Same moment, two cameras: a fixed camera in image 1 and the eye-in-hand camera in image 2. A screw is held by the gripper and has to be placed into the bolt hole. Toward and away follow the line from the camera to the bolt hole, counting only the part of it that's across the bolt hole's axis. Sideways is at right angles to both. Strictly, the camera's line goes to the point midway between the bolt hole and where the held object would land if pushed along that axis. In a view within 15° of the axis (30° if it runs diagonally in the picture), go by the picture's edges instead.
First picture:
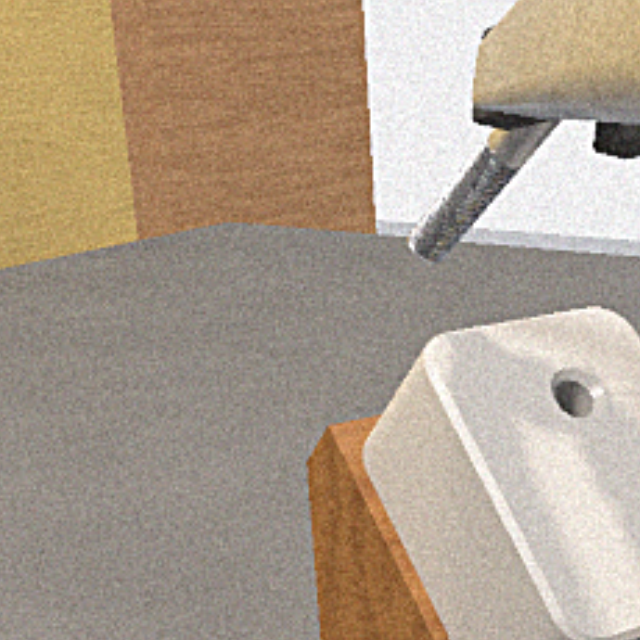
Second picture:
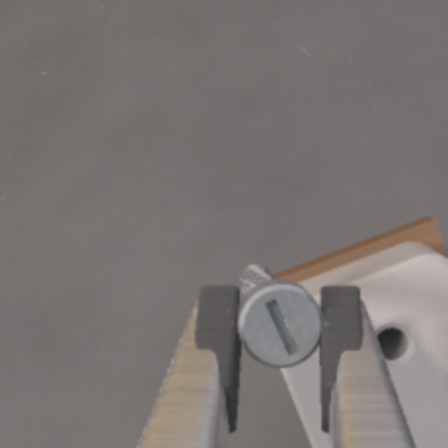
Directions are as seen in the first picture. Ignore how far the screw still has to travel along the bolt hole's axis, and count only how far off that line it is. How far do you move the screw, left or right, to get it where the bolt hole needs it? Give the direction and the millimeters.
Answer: 29.4 mm right

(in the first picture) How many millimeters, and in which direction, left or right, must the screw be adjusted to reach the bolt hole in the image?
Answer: 29.4 mm, right

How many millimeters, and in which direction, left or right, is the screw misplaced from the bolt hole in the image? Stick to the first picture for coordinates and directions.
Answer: 29.4 mm, left

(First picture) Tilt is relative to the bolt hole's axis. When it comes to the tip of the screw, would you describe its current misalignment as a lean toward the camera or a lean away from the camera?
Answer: Toward

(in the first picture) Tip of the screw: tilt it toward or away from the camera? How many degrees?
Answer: Away, 4°

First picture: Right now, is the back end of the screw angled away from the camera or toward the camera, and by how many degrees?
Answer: Away from the camera, 4 degrees

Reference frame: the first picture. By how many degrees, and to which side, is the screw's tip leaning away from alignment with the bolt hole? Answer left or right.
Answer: 7 degrees, left

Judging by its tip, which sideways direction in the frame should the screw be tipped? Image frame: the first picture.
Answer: Right
